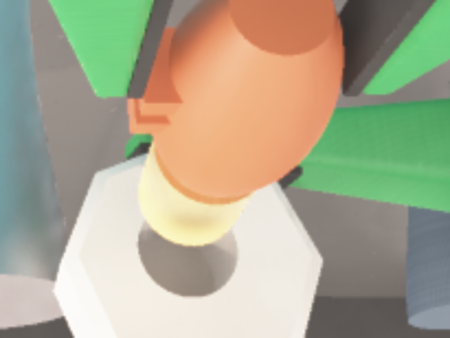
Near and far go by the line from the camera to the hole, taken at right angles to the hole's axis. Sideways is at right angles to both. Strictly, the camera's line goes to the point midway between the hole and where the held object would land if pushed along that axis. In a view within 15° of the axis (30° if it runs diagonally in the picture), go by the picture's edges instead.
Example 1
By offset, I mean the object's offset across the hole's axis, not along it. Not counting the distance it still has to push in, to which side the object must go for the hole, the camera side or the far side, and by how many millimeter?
To the camera side, 4.3 mm.
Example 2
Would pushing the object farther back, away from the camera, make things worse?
Yes
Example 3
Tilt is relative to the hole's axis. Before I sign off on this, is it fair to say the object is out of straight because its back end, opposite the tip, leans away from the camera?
No
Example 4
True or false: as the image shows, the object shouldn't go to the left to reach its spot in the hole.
True
